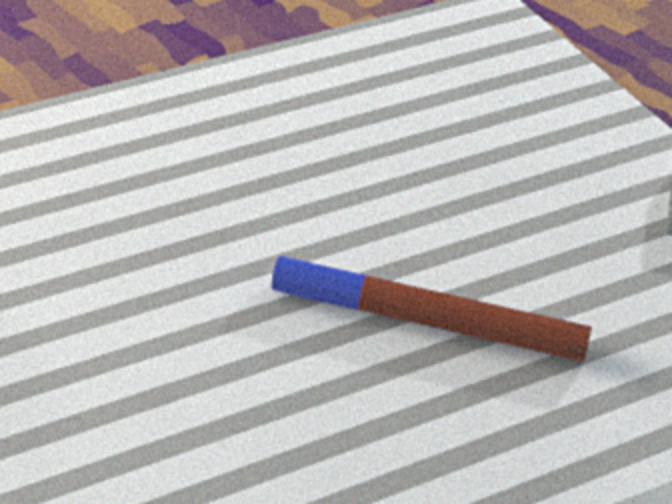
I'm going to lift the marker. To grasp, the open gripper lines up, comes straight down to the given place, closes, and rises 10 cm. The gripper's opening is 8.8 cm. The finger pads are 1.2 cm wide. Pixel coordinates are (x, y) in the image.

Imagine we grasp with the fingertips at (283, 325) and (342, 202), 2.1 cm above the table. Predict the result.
The fingers miss it, and close on air.
